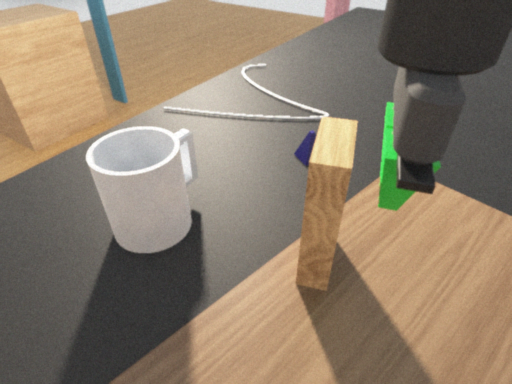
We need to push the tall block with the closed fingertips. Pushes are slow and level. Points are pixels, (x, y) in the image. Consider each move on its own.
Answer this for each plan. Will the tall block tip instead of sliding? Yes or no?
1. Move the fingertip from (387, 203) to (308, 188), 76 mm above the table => Yes
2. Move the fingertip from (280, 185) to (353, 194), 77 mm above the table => Yes
